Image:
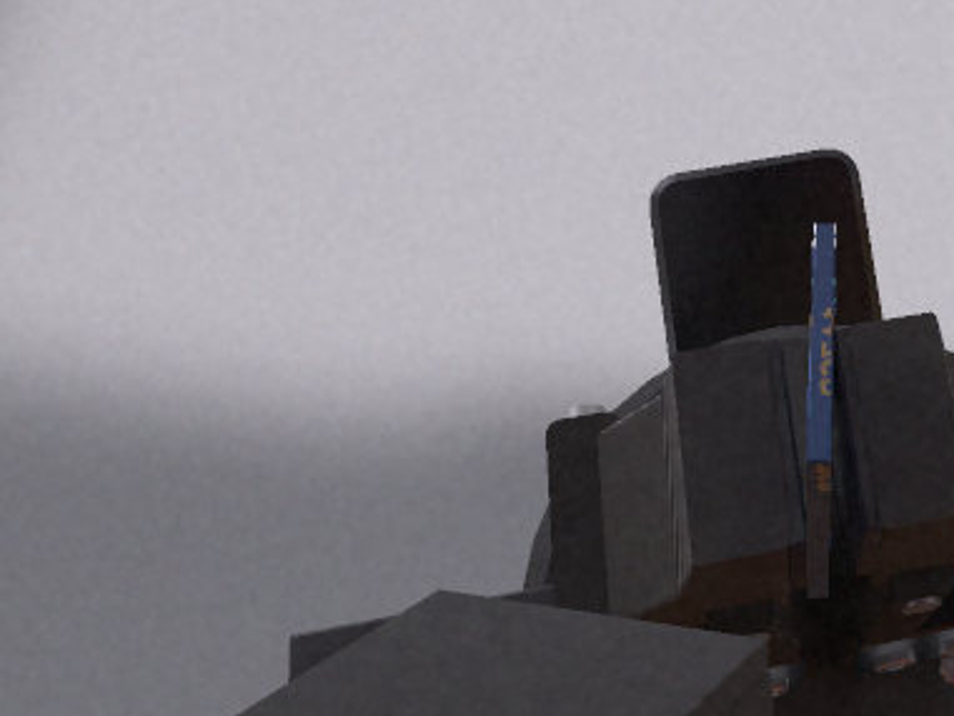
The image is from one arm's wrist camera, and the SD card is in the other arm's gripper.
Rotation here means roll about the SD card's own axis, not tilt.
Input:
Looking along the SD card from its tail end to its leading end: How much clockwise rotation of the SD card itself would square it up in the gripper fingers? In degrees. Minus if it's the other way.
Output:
10
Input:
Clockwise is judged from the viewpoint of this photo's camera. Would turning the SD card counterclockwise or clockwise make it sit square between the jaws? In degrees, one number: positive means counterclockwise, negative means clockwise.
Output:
10
